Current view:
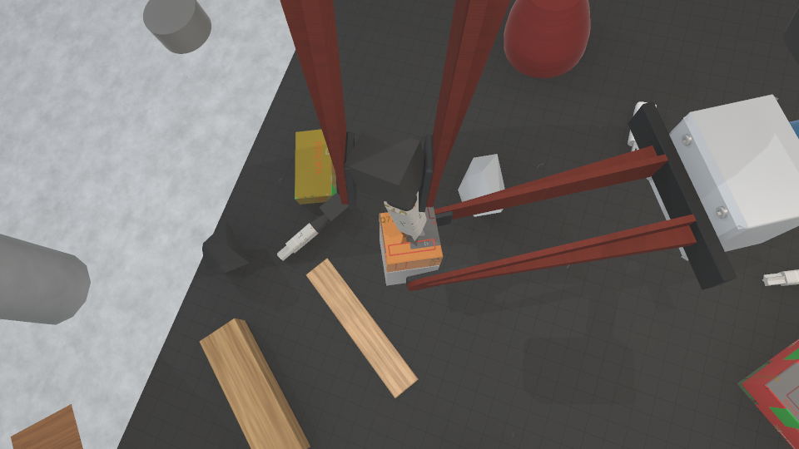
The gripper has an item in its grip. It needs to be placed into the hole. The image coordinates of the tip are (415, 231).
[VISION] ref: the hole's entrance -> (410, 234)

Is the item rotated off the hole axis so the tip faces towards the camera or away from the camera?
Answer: away

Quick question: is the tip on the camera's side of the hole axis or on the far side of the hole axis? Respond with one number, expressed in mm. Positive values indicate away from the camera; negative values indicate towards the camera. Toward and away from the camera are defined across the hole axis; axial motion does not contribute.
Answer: 1

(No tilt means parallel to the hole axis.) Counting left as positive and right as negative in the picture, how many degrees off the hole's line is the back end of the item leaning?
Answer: 10°

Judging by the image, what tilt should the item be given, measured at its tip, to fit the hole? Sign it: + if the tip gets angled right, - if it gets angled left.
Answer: -10°
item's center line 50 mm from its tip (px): (393, 180)
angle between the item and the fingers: 12 degrees
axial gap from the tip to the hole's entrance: 1 mm
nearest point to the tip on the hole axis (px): (410, 233)
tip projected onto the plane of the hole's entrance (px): (415, 232)
